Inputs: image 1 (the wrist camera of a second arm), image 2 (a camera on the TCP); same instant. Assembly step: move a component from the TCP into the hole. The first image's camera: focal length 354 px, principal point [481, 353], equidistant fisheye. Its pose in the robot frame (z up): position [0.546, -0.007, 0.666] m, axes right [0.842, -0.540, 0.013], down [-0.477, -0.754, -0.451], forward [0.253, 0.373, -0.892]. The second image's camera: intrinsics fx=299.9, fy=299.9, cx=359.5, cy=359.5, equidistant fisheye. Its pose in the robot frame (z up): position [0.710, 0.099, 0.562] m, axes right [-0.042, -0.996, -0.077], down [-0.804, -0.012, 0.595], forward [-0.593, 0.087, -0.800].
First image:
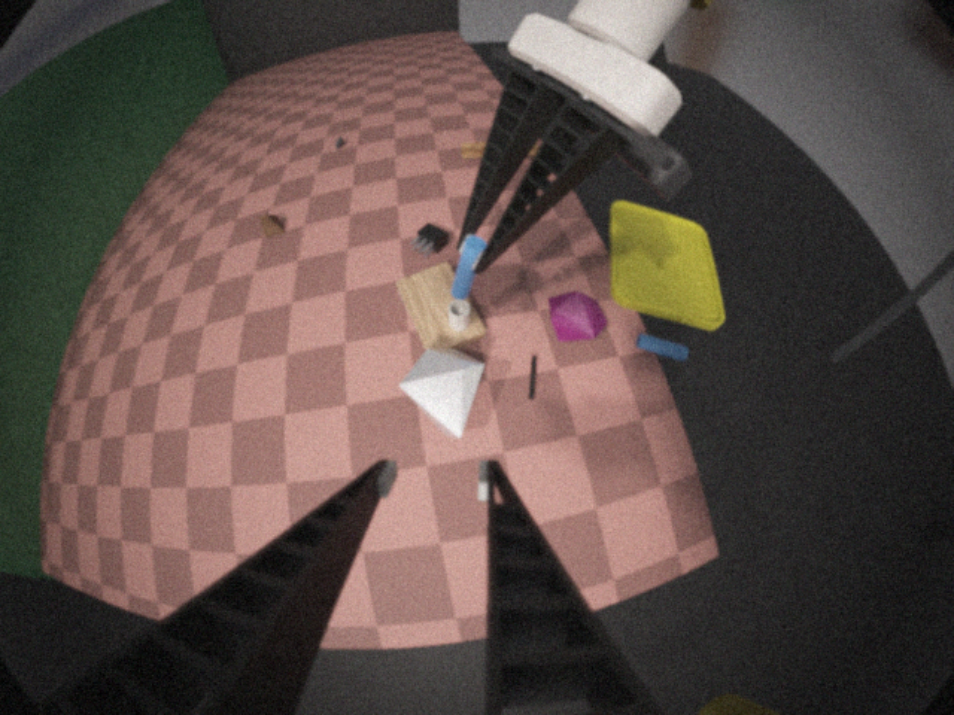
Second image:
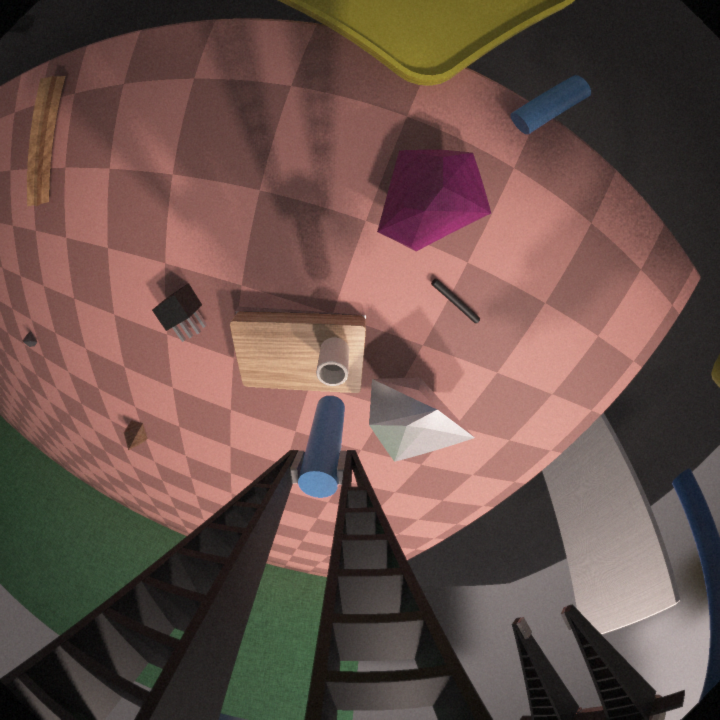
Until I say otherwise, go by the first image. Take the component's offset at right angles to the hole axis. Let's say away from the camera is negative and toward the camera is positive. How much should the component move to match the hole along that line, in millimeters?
-1 mm

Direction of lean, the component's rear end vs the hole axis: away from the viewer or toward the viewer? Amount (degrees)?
7° away

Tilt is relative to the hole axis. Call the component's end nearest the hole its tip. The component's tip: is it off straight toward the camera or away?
Toward, by 7°.

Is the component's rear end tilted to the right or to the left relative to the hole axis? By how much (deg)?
12° right

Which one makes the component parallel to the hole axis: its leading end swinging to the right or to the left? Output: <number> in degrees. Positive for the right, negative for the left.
12
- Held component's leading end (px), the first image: [459, 292]
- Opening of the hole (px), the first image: [459, 308]
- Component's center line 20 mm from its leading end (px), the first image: [466, 273]
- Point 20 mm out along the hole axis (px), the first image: [458, 294]
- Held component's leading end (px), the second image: [330, 407]
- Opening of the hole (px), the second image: [332, 374]
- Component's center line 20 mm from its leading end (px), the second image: [326, 434]
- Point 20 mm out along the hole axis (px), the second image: [328, 402]
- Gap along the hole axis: 23 mm
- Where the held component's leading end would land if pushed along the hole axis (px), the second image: [334, 374]
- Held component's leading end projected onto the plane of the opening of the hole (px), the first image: [460, 309]
